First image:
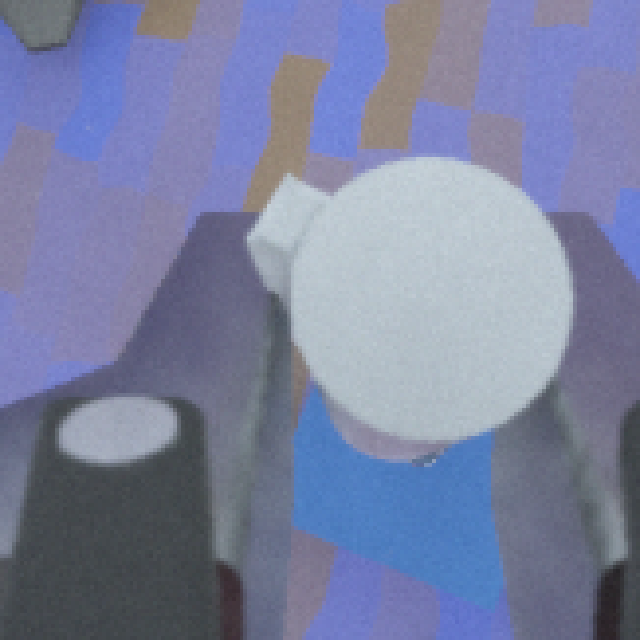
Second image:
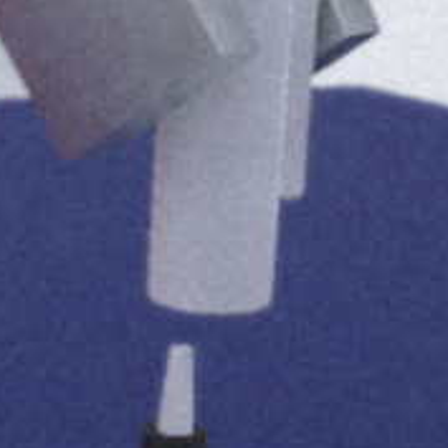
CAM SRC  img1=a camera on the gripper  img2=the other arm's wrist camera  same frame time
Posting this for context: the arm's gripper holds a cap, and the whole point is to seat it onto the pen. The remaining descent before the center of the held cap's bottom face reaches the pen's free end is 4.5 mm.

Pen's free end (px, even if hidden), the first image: (434, 392)
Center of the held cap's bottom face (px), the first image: (395, 384)
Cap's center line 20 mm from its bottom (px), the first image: (405, 360)
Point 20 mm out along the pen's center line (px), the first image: (441, 371)
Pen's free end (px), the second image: (181, 348)
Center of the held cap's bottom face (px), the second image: (209, 298)
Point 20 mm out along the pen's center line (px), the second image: (199, 139)
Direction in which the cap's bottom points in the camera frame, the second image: [-0.05, 0.93, 0.35]
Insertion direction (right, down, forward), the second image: [-0.08, 0.94, 0.32]
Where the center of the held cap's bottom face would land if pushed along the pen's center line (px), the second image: (205, 343)
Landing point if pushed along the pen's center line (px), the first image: (396, 388)

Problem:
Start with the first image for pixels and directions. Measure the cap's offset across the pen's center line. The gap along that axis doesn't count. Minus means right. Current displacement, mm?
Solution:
3.2 mm

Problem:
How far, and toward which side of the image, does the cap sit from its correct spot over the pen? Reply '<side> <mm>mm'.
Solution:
left 3.2mm

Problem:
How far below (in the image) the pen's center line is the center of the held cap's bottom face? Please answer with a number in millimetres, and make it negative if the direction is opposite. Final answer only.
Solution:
-0.3

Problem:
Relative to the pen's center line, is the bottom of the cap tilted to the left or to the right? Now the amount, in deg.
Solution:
2 degrees left

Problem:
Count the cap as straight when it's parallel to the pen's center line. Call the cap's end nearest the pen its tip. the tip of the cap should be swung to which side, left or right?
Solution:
right

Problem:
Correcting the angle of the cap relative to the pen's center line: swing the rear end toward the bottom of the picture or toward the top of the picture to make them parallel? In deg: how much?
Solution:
0 degrees

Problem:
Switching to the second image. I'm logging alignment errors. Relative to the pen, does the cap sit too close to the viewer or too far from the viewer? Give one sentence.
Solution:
It sits too far from the viewer.

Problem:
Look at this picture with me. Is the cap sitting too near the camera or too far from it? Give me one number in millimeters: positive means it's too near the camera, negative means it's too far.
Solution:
-2.4 mm
